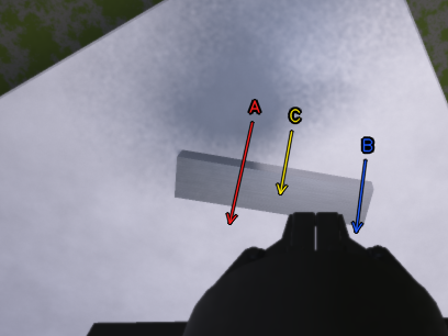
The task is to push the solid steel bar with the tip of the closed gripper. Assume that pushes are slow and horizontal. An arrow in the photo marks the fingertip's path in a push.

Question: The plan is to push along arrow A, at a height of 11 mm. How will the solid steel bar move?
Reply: It slides, and turns counterclockwise by about 40° (seen from above).
